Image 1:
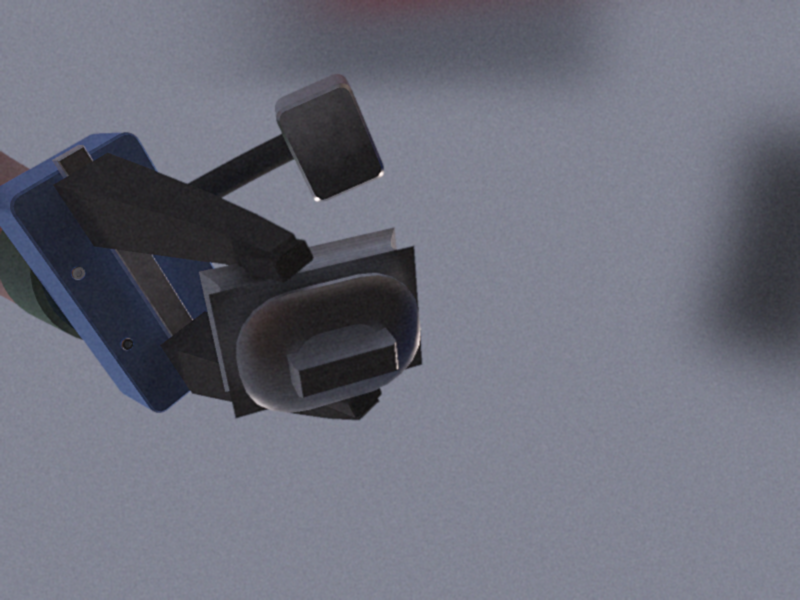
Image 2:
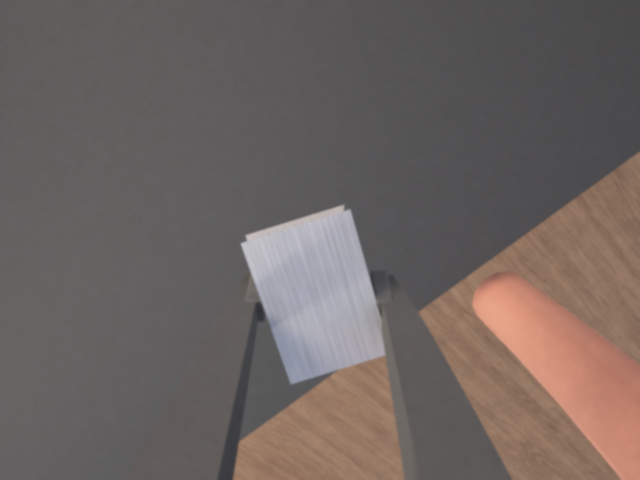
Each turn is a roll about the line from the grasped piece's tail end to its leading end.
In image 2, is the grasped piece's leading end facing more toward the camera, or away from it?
away
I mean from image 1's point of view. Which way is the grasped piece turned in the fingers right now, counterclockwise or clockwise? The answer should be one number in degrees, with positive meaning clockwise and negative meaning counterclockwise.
17
